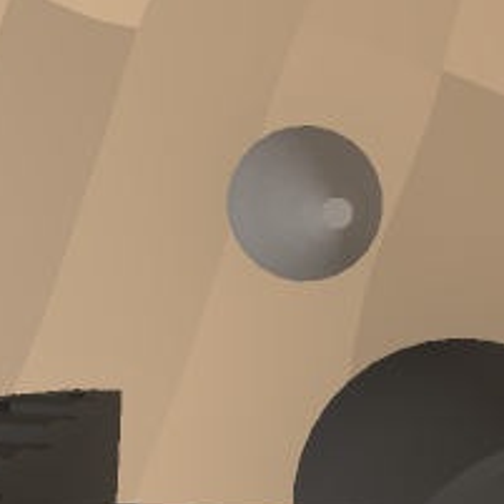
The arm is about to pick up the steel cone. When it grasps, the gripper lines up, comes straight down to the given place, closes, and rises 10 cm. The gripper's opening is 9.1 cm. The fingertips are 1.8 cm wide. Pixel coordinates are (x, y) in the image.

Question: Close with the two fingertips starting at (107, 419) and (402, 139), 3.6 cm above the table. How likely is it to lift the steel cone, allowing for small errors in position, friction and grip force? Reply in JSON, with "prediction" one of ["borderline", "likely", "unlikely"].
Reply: {"prediction": "likely"}
